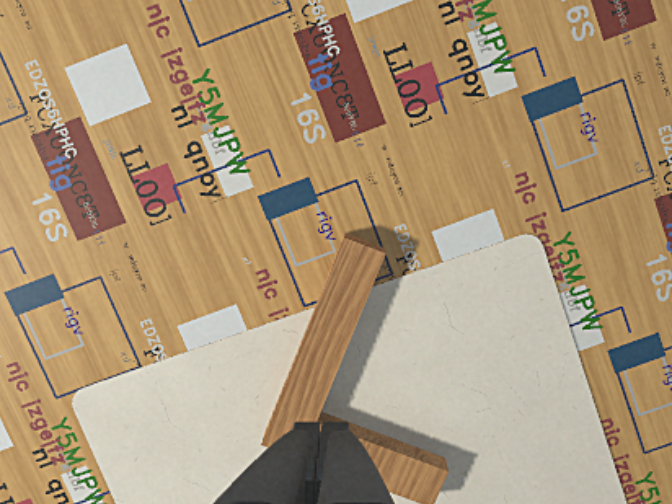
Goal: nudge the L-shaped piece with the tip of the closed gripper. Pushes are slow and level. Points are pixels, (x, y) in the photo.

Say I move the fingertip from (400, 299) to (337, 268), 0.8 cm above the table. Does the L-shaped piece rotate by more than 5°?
Yes.
